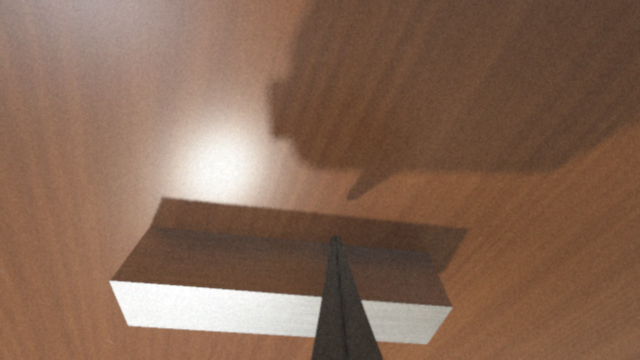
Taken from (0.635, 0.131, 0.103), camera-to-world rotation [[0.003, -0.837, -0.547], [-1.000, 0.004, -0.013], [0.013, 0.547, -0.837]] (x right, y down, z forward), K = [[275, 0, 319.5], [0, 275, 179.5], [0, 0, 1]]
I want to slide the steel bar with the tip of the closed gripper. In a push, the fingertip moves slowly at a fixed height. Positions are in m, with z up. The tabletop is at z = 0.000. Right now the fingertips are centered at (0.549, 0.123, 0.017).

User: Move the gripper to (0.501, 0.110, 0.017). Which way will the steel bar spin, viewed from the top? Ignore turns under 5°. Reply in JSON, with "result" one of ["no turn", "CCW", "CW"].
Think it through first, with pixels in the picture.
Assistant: The push goes from (335, 238) to (355, 303).
In the picture, it goes mostly down.
The center of mass is at (290, 286).
The push's line passes right of the center of mass.
Pushing down, right of the center of mass, turns it clockwise.
Answer: {"result": "CW"}
